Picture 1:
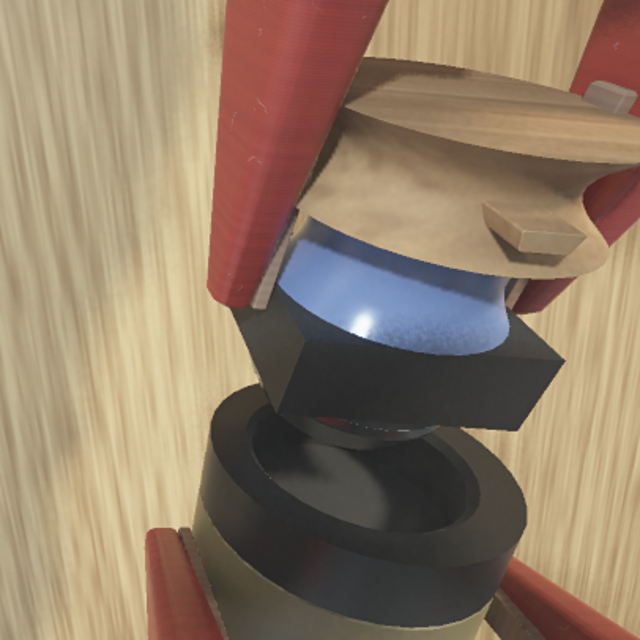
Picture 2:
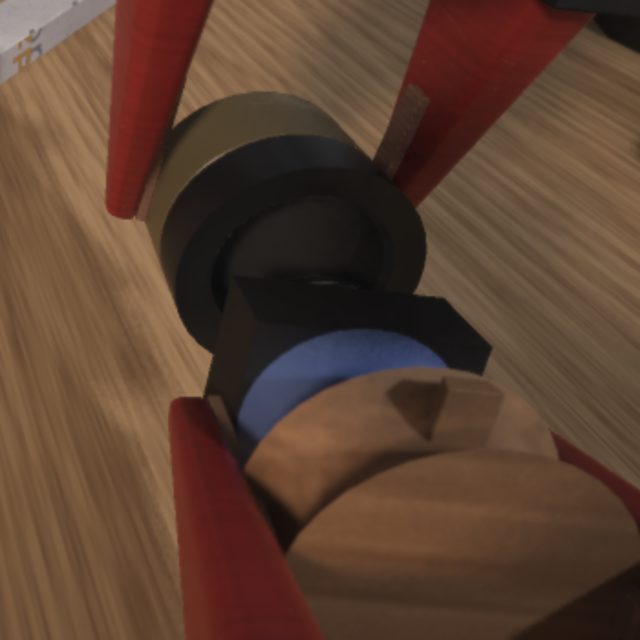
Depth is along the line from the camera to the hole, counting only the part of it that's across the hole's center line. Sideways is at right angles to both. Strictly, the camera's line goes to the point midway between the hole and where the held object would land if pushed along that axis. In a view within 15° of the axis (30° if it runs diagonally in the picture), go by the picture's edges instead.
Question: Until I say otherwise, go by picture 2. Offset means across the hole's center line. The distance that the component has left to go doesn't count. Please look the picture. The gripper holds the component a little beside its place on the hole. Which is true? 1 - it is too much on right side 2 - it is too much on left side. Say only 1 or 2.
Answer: 2
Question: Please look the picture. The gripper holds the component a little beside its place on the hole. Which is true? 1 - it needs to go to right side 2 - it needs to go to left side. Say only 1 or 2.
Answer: 1
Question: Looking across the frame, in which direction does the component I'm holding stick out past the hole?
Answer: To the left.
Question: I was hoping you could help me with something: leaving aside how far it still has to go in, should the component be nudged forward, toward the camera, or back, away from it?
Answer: forward
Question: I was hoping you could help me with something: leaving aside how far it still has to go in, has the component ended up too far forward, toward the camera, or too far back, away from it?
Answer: back
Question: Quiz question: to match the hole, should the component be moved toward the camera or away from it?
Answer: Toward it
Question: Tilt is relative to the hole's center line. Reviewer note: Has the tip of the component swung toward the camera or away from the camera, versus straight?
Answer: The tip has swung 8° away from the camera.
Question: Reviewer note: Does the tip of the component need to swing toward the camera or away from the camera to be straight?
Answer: The tip needs to swing 8° toward the camera.
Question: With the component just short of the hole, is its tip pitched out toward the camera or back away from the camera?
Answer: Back away from the camera
